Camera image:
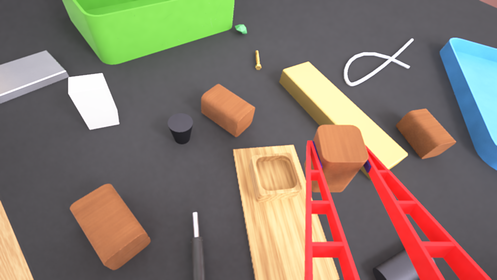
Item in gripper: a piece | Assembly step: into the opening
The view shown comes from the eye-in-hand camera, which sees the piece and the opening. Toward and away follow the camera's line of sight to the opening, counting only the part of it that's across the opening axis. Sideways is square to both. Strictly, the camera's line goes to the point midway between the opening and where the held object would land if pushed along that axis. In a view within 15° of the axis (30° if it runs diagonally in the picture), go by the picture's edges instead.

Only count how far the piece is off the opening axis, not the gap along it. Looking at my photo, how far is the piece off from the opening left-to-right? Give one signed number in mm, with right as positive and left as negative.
+29.9 mm
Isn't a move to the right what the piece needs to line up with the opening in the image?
No
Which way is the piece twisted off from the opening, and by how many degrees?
Clockwise, 10°
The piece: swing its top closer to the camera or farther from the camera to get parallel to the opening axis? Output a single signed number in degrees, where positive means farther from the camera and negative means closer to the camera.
6
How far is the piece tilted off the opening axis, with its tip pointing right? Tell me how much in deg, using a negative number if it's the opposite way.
6
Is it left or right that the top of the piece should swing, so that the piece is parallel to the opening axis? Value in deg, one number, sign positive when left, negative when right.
-6
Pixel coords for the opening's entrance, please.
(276, 172)
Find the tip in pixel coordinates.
(323, 175)
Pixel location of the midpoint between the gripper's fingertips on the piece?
(333, 143)
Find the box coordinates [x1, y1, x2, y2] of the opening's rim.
[254, 154, 299, 191]
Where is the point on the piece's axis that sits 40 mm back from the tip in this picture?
(340, 144)
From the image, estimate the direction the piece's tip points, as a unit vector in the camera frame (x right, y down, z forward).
[0.00, 0.57, 0.82]
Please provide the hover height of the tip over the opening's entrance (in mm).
17.7 mm
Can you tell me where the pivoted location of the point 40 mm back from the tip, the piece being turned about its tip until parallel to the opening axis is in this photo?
(350, 142)
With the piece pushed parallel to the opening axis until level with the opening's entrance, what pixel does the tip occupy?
(314, 186)
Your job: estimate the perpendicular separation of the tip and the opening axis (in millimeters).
31.1 mm
